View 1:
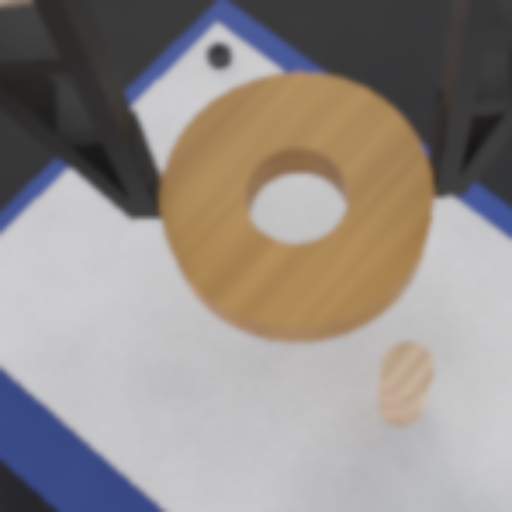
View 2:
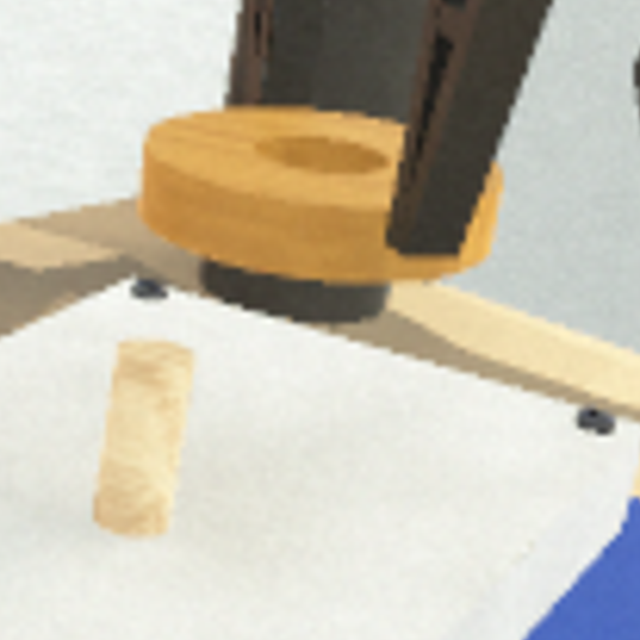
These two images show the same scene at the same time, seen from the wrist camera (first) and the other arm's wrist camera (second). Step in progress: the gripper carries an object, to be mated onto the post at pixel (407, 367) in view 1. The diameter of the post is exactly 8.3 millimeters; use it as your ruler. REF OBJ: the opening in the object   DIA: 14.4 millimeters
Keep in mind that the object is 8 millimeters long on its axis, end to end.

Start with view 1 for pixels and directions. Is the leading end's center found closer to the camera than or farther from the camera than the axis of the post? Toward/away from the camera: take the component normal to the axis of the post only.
farther
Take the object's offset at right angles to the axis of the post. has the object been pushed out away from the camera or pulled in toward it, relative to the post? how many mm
pushed out away from the camera, 19.6 mm
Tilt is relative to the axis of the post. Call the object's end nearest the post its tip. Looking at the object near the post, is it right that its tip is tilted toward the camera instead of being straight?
No
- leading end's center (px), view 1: (299, 218)
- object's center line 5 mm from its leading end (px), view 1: (297, 203)
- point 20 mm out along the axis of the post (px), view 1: (416, 319)
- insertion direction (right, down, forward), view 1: [0.00, 0.29, 0.96]
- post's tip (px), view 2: (156, 351)
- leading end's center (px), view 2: (312, 225)
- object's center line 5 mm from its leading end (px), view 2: (319, 180)
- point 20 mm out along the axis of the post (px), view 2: (185, 160)
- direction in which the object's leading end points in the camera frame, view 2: [-0.07, 0.89, 0.45]
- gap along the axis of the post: 9.5 mm
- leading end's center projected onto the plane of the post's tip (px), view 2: (297, 308)
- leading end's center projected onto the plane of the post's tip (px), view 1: (302, 246)
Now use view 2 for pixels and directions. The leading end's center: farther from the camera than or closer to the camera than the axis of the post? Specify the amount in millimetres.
farther, 21.4 mm
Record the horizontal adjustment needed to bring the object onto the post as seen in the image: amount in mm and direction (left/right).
14.0 mm left
